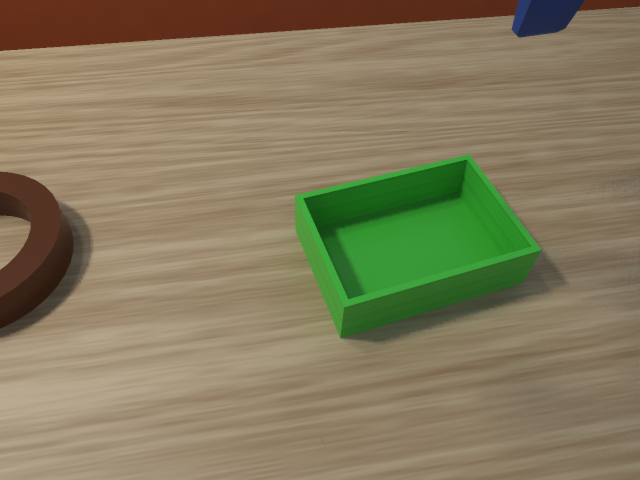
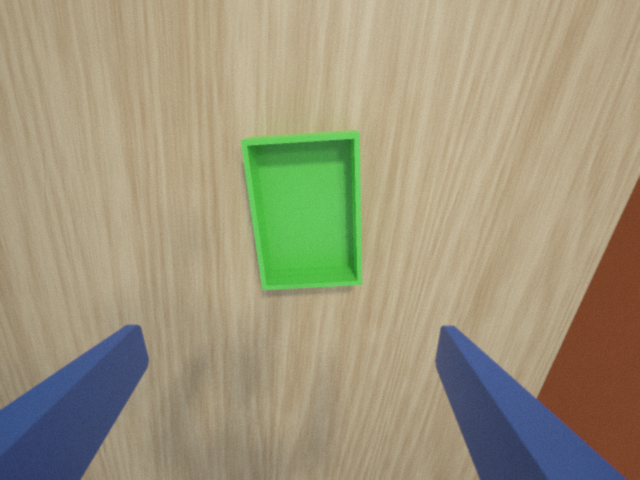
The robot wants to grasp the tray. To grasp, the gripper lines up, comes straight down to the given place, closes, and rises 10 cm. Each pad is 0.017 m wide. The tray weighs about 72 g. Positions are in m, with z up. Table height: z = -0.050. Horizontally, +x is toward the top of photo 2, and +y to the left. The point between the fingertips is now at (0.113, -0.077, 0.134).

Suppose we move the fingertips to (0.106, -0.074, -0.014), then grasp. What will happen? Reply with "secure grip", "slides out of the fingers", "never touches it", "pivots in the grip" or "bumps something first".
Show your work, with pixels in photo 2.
Open fingertips: (241, 223) and (368, 223)
Their height above the table: 0.036 m
Way in: clear.
Between the pads: nothing. They close 0.003 m short of it.
Answer: never touches it

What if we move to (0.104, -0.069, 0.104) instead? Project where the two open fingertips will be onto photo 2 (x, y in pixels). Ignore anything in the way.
(168, 313) and (394, 313)
